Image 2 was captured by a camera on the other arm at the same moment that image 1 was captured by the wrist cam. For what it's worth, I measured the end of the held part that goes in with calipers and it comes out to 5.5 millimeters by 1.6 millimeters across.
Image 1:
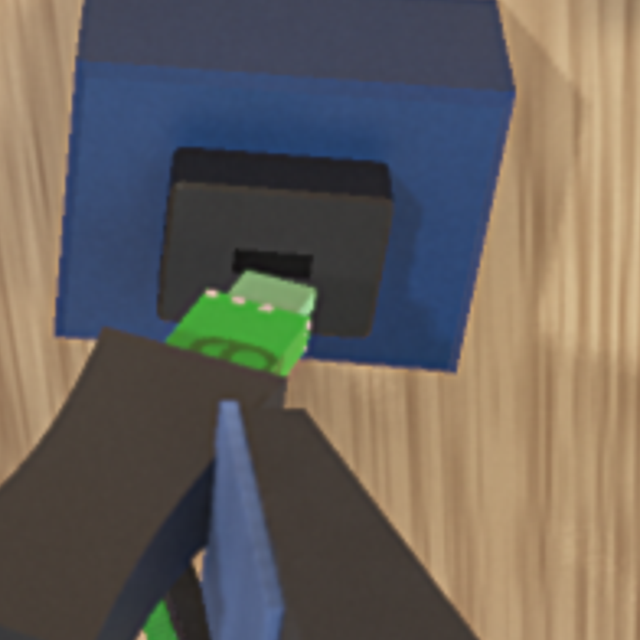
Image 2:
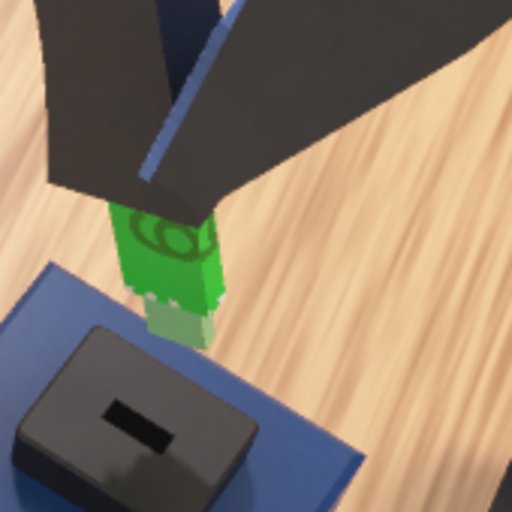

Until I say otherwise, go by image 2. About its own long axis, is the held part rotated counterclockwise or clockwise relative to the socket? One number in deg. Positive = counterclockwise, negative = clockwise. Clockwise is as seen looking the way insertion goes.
1

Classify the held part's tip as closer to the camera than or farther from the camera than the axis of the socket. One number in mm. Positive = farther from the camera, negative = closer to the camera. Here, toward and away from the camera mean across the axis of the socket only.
4.0

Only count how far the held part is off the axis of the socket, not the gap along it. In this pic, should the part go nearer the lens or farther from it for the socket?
Nearer

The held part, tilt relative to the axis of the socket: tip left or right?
Right

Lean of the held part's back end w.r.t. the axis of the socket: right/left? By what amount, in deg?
19° left

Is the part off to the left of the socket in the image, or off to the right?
It's off to the right.

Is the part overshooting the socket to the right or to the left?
right

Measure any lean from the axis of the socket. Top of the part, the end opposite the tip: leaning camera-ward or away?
Away
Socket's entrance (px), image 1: (272, 264)
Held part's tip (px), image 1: (280, 288)
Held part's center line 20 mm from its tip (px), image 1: (183, 413)
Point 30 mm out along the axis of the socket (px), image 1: (277, 495)
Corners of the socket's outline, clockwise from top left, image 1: (234, 248), (313, 255), (310, 279), (231, 273)
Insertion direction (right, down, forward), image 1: [0.17, -0.58, 0.80]
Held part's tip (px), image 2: (182, 336)
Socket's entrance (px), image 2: (138, 426)
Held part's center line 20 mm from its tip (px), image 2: (151, 155)
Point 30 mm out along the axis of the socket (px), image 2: (197, 243)
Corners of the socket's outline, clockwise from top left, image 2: (115, 398), (175, 436), (161, 456), (100, 417)
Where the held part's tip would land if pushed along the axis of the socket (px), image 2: (163, 391)
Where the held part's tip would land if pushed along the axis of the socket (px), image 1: (278, 220)

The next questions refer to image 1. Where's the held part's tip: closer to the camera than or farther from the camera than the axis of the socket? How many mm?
4.2 mm closer
